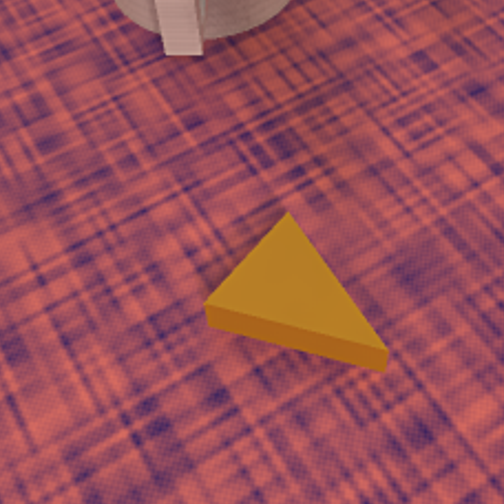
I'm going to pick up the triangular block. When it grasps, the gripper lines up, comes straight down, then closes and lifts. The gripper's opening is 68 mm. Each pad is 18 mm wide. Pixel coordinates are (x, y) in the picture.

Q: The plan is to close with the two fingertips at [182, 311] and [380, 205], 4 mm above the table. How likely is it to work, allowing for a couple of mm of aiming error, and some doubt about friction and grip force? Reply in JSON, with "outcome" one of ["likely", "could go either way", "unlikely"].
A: {"outcome": "could go either way"}
